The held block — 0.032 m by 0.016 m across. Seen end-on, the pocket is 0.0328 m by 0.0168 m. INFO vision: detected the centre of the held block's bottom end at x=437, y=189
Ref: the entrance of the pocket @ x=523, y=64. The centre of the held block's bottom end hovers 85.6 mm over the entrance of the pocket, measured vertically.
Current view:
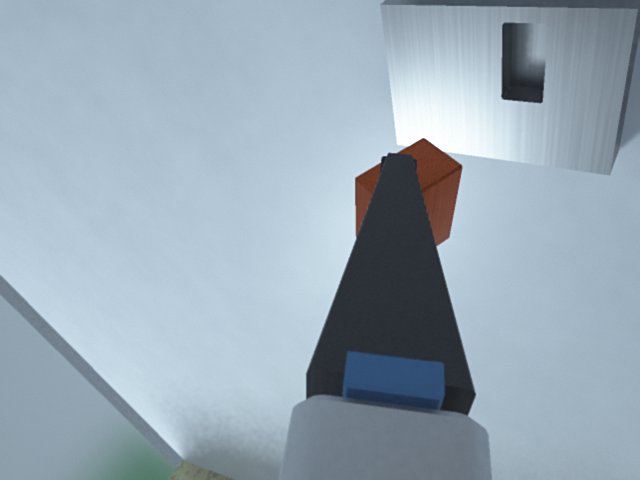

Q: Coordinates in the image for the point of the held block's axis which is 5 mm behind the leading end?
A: x=425, y=197
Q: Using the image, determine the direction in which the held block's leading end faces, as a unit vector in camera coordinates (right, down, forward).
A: [0.80, -0.50, 0.34]
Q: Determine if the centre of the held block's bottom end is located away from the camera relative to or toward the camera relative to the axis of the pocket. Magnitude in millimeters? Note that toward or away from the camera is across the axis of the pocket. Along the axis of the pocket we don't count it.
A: Toward, 2.1 mm
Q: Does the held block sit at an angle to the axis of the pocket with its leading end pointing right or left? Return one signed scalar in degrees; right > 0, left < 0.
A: +21
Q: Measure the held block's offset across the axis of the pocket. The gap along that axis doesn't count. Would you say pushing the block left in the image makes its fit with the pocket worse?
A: Yes
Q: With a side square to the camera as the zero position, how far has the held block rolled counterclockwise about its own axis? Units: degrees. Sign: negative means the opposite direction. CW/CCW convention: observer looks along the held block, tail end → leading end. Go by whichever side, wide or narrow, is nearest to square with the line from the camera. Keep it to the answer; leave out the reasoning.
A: +32
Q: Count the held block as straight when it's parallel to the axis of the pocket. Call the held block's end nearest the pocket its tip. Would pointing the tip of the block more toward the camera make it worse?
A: Yes
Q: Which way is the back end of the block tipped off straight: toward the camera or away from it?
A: The back end is tipped away from the camera.
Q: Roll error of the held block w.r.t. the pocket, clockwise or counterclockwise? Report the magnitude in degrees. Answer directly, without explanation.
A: Clockwise, 13°
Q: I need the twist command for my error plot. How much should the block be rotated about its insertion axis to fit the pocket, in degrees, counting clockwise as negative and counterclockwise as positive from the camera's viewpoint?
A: 13°
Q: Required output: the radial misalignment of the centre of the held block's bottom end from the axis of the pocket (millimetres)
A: 2.5 mm
